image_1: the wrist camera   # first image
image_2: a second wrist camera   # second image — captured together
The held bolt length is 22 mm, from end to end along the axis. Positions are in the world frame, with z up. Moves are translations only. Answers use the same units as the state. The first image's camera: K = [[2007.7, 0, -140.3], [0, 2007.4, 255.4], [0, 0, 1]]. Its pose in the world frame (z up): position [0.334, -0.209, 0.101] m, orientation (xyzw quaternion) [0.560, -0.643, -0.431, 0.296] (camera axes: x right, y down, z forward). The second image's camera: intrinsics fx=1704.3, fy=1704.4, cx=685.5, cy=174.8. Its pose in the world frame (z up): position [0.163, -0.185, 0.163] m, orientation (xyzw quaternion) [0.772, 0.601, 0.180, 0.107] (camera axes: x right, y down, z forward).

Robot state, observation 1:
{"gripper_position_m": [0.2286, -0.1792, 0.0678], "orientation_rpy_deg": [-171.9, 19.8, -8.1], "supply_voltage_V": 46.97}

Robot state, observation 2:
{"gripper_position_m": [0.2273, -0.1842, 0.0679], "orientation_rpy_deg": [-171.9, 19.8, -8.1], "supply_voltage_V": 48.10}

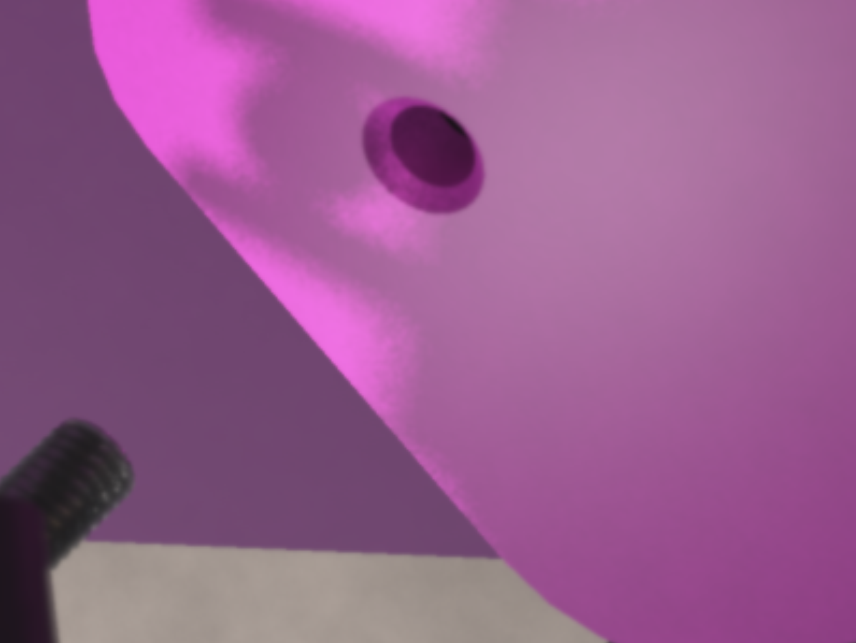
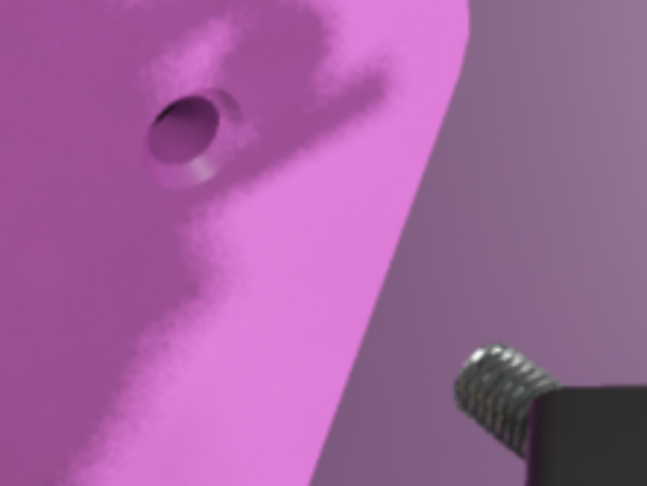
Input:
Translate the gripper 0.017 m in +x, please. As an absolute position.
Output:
[0.2443, -0.1842, 0.0679]

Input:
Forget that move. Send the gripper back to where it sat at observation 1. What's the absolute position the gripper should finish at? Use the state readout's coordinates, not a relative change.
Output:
[0.2286, -0.1792, 0.0678]

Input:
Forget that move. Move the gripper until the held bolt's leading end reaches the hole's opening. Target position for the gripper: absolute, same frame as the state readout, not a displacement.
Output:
[0.2142, -0.2041, 0.0398]

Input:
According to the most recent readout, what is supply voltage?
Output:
48.10 V
